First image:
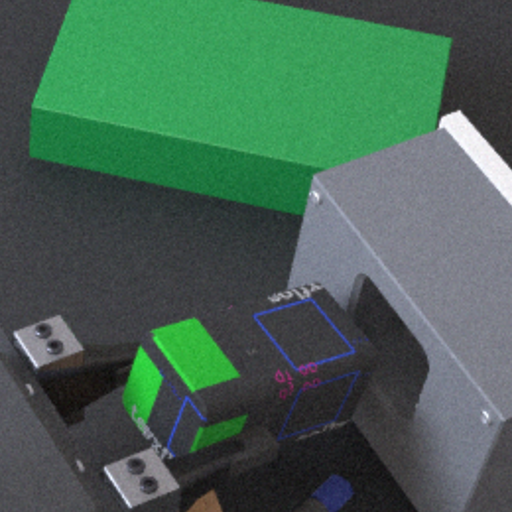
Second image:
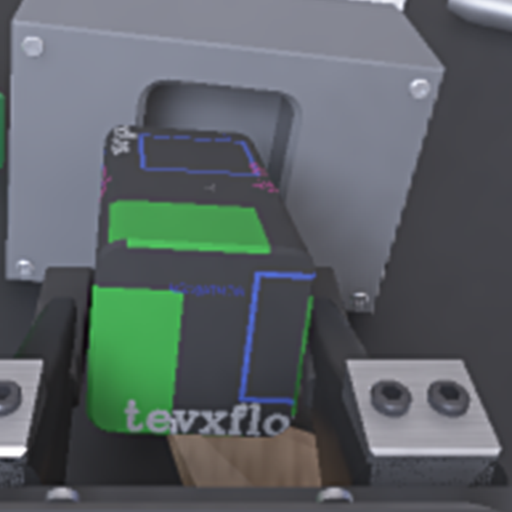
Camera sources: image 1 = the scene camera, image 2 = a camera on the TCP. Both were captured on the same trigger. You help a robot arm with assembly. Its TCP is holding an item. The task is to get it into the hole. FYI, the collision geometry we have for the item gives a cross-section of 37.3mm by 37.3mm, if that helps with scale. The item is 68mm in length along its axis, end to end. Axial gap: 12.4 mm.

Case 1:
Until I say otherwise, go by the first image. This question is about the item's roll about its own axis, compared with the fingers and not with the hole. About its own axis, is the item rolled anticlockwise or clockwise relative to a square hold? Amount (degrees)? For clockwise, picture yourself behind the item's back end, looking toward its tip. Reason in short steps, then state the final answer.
Across its tip, its midline runs from (301, 315) to (363, 391)
Square in the fingers, that would run from (300, 319) to (364, 388)
So it's rolled about 5° clockwise
=> Clockwise, 5°
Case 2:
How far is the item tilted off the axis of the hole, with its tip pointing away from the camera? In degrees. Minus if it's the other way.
11
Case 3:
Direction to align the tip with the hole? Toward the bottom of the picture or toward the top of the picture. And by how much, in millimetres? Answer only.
Down, 5.4 mm
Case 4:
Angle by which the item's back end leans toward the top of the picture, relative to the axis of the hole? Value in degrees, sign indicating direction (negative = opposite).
3
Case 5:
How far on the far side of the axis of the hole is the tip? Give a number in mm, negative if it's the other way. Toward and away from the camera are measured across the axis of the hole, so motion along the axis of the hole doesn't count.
9.4
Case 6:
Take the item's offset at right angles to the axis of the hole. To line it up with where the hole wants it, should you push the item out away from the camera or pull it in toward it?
Pull in
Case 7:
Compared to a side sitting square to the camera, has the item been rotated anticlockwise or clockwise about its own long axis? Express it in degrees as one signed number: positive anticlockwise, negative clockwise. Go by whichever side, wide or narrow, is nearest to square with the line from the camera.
33
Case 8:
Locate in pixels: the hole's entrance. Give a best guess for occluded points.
(382, 350)
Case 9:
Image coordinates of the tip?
(332, 352)
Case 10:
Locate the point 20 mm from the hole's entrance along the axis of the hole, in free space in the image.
(330, 371)
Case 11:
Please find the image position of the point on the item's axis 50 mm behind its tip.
(208, 391)
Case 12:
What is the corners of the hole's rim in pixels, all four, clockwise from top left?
(361, 272), (428, 359), (404, 428), (341, 342)
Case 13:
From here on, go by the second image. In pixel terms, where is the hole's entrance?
(212, 159)
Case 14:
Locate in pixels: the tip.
(175, 199)
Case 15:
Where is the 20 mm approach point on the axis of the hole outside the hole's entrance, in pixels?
(216, 200)
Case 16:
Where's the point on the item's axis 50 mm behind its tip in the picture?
(191, 294)
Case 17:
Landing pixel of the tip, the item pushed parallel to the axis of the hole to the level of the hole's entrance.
(175, 174)
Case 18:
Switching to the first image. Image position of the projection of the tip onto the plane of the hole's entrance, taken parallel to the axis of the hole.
(364, 340)
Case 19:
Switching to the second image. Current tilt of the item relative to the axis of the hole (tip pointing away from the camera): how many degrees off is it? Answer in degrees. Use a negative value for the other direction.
10
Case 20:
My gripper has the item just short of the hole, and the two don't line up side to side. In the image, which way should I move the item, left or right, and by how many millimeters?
Right, 10.1 mm
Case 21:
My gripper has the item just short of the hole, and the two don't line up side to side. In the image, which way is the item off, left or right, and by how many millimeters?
Left, 10.1 mm
